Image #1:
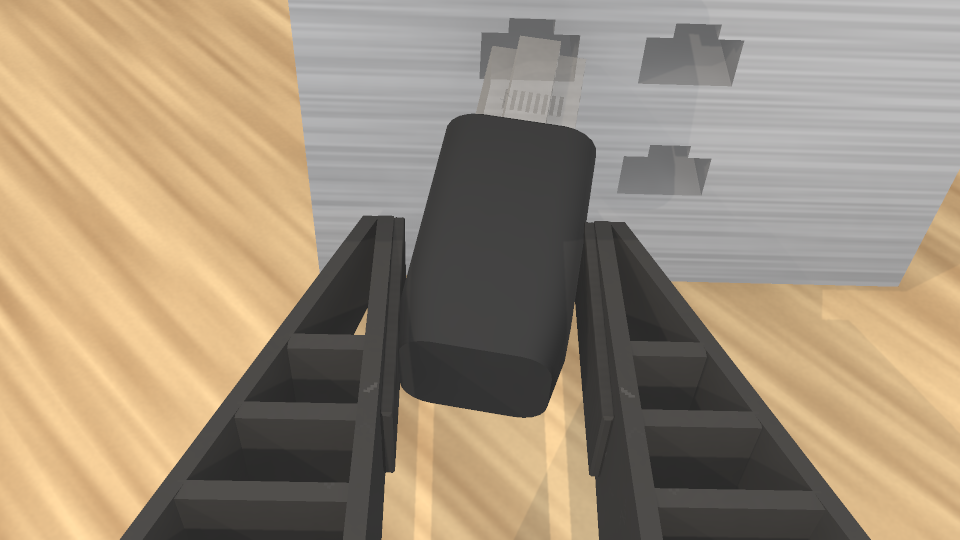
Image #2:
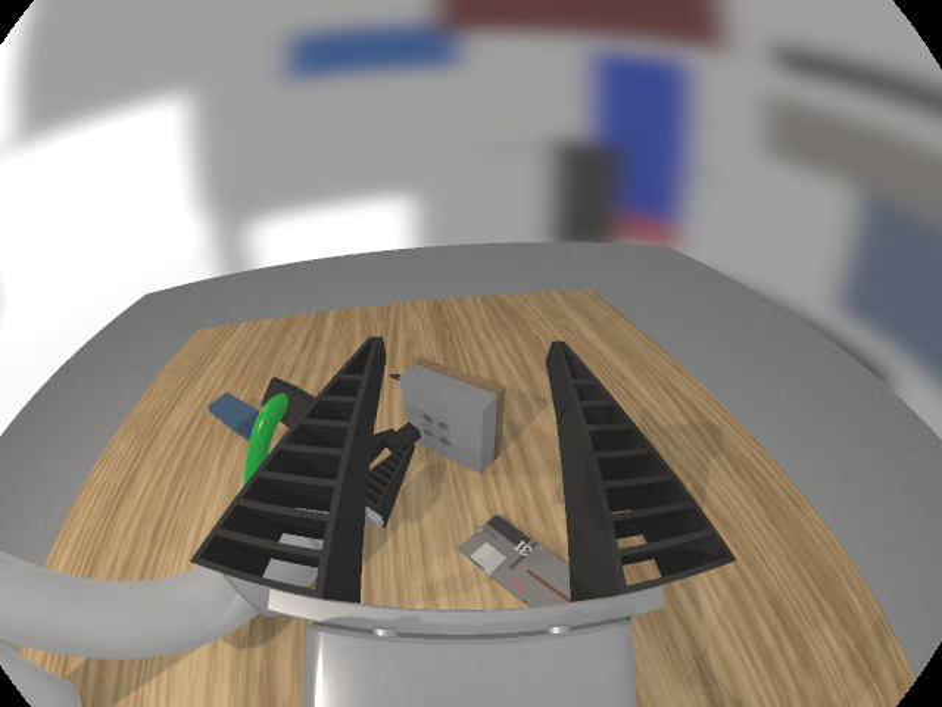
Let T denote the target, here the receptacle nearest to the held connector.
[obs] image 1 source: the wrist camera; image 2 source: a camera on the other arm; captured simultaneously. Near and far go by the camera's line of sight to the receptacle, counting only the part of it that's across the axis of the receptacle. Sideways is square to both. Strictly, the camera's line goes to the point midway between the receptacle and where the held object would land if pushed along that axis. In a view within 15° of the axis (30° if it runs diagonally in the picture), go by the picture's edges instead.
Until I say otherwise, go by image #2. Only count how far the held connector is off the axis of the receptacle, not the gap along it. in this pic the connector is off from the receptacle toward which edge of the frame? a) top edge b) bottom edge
b

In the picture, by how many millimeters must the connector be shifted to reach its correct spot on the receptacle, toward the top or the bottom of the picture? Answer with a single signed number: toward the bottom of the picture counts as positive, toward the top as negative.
-0.9 mm

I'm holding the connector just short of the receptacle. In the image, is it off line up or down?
down

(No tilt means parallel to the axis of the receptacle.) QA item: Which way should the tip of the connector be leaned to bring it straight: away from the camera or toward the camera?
The tip should be leaned 10° away from the camera.

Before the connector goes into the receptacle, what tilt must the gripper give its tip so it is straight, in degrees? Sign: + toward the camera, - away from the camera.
-10°

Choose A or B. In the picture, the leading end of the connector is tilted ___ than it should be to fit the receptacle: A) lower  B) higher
A

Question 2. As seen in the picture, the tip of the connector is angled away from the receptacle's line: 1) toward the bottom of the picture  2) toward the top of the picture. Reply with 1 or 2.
1
